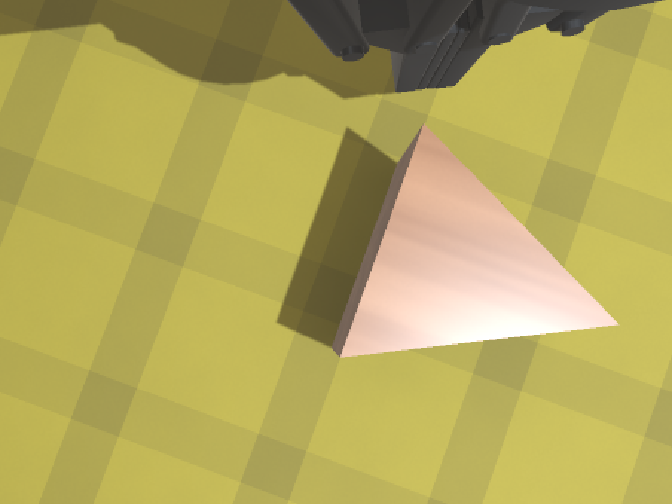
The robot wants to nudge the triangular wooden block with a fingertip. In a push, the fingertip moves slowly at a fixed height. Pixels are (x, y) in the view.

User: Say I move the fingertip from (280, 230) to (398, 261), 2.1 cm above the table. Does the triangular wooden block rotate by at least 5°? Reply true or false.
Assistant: false
